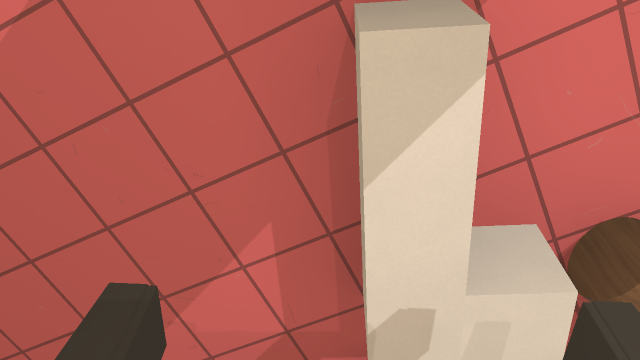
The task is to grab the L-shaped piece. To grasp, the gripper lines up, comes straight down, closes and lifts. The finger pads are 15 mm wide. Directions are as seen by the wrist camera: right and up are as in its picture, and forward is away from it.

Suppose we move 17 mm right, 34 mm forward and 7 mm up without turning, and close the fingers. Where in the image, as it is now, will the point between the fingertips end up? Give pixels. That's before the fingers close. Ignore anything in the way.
[421, 257]

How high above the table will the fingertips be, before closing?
30 mm

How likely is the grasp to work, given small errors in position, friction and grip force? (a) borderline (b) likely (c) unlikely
a
